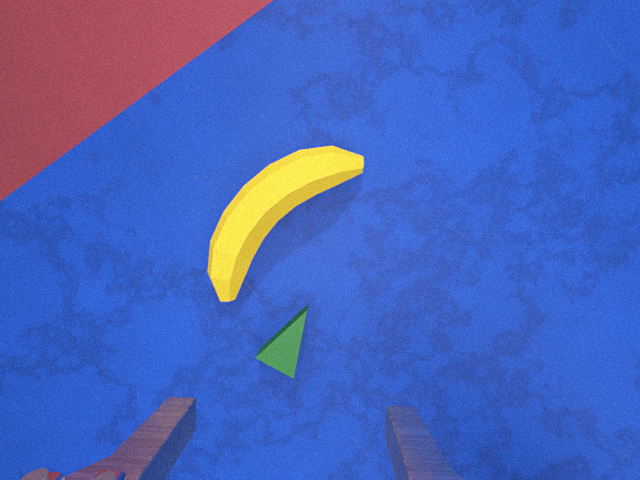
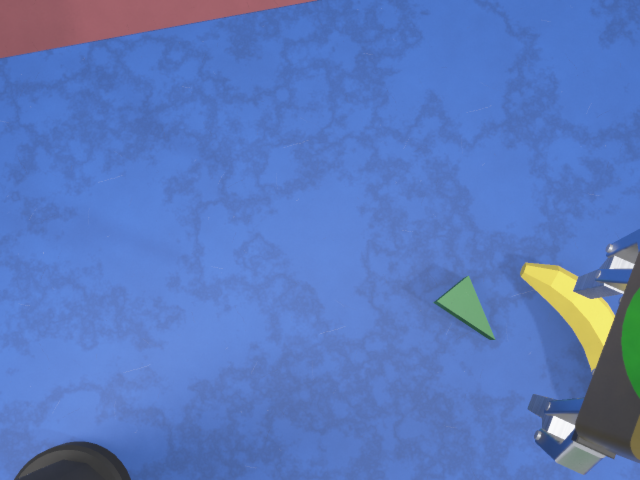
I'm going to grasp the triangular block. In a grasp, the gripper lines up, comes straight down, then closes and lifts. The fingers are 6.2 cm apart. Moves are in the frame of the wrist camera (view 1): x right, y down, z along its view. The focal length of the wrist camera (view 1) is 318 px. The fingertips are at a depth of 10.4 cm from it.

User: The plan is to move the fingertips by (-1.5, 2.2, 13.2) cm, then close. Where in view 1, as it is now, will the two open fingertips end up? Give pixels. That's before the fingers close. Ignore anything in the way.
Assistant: (245, 346) and (329, 349)

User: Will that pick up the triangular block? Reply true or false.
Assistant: true

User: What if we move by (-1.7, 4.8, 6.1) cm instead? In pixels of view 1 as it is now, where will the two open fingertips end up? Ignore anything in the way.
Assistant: (209, 441) and (328, 447)

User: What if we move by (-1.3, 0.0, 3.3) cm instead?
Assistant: (196, 372) and (339, 377)
